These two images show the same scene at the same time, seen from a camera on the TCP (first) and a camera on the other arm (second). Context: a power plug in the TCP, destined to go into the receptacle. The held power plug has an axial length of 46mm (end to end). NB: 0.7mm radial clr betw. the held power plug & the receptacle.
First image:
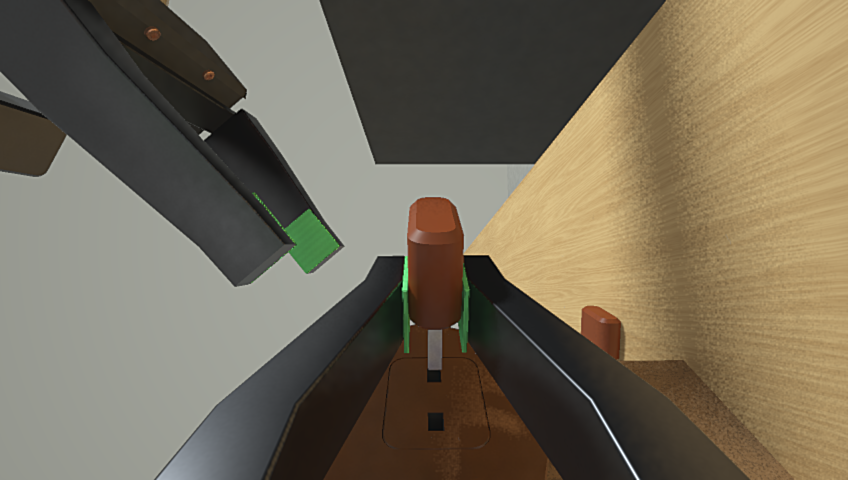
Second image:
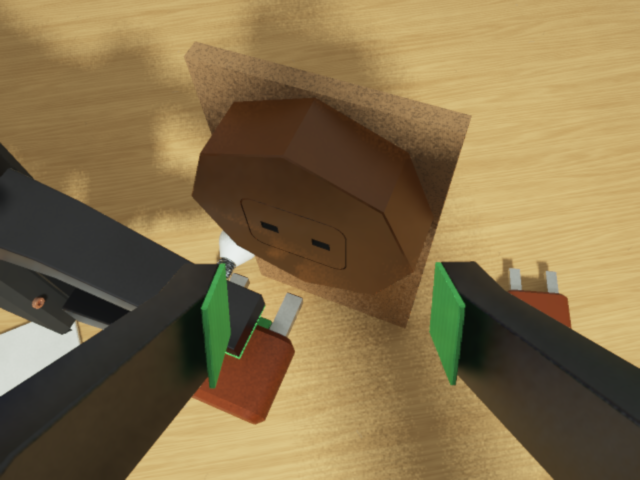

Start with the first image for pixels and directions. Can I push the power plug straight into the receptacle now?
No. Shift the power plug 1 mm right. Then push it straight in.
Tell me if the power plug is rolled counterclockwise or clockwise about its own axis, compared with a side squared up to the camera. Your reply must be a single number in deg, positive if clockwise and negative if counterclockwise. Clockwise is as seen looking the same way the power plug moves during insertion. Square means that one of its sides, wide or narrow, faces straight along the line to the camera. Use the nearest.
-2
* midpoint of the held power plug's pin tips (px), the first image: [433, 342]
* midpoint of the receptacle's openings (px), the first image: [434, 396]
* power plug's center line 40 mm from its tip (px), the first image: [434, 230]
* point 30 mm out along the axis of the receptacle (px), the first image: [435, 325]
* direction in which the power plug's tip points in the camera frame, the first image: [0.00, 0.93, 0.37]
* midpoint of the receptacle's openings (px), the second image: [294, 235]
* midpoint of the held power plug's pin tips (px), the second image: [268, 286]
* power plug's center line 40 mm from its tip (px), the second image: [218, 388]
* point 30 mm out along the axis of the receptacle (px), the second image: [261, 302]
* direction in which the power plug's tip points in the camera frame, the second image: [0.38, -0.82, 0.43]
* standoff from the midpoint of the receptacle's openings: 24 mm
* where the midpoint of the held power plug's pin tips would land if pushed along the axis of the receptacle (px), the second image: [294, 235]
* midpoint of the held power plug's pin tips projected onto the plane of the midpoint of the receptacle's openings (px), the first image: [433, 396]
